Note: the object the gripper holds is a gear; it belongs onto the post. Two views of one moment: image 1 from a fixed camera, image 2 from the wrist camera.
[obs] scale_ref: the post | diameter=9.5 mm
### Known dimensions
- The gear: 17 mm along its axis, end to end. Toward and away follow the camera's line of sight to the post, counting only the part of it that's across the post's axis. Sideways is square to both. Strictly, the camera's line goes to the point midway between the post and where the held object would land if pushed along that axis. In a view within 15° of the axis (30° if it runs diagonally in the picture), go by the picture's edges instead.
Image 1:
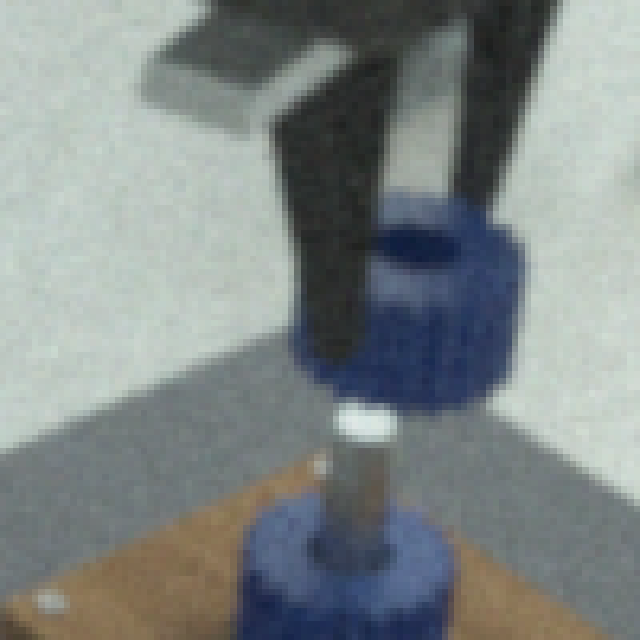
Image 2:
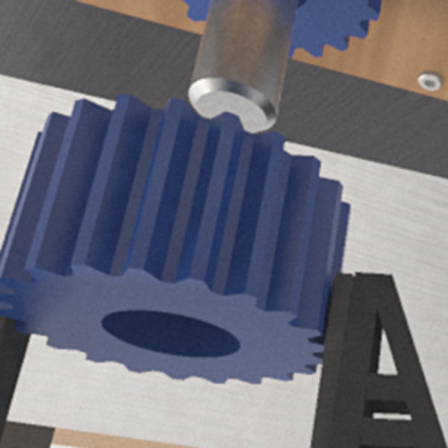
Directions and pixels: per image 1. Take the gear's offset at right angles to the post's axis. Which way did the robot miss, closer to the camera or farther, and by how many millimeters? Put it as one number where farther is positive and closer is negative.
-2.4 mm
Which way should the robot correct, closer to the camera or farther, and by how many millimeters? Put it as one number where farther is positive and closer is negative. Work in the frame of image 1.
+2.4 mm
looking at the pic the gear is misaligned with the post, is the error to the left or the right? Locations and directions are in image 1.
to the right
